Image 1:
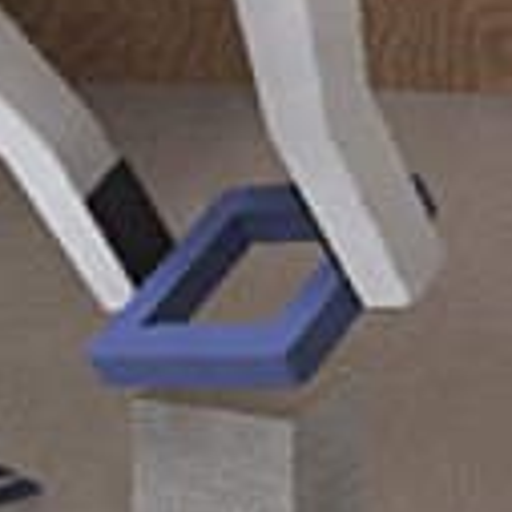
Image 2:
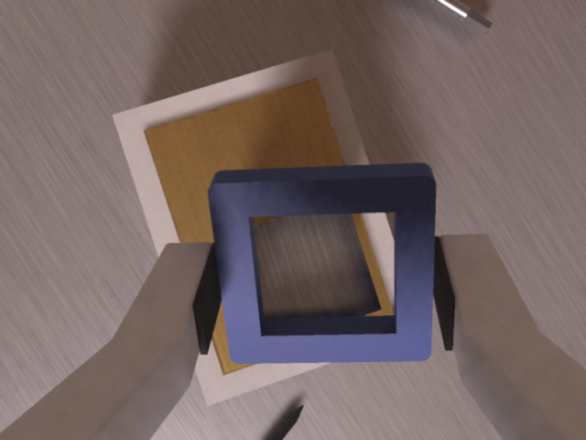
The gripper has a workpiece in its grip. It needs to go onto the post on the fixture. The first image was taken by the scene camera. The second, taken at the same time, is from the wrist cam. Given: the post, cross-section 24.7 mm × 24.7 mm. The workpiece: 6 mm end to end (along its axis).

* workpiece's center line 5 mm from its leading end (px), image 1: [255, 270]
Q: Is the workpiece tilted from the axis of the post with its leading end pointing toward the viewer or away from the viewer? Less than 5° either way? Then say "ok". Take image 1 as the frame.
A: away
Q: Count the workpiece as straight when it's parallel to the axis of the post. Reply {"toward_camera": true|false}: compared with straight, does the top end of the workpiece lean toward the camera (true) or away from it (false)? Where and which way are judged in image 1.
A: {"toward_camera": true}
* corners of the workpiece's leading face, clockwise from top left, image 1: [244, 218], [443, 207], [303, 391], [100, 388]
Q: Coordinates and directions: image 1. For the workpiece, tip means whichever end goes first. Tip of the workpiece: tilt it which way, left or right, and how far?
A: 26° to the left
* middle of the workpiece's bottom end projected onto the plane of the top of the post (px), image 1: [271, 383]
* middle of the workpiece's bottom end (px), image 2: [325, 260]
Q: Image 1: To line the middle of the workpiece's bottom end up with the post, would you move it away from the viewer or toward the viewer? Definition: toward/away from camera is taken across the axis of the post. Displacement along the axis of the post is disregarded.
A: toward
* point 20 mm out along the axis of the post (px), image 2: [322, 278]
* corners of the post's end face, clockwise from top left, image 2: [232, 233], [345, 197], [381, 309], [269, 348]
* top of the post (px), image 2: [308, 272]
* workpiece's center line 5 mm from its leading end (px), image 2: [325, 274]
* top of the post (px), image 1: [249, 384]
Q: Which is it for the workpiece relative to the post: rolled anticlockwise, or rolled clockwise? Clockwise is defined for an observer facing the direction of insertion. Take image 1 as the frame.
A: clockwise
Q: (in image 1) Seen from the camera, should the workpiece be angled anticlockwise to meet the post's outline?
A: Yes
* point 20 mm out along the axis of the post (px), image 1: [248, 248]
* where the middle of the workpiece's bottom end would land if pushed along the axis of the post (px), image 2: [316, 258]
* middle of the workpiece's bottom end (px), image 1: [271, 298]
